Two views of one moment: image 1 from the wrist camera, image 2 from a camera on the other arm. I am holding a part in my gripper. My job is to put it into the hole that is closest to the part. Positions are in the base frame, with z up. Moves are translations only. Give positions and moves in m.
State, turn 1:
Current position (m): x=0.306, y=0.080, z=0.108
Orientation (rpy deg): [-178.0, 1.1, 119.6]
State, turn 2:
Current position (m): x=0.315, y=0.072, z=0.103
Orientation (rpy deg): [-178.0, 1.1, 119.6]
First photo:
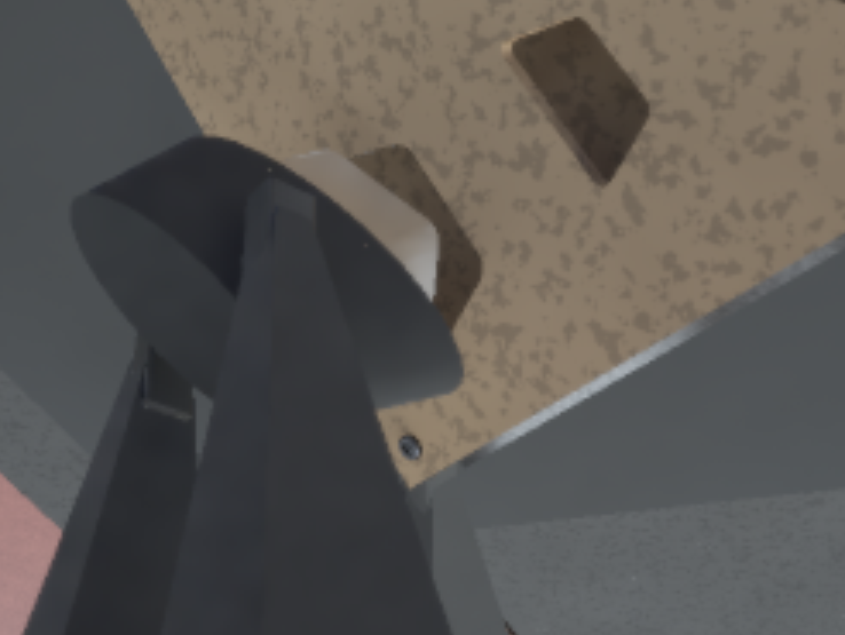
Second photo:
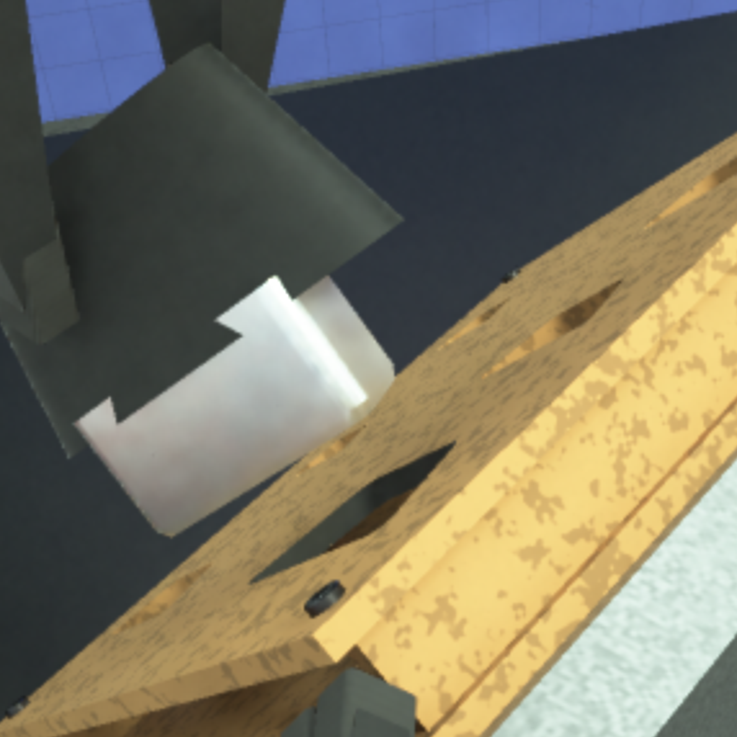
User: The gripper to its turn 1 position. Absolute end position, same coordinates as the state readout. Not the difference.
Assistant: x=0.306, y=0.080, z=0.108
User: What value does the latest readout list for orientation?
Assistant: [-178.0, 1.1, 119.6]
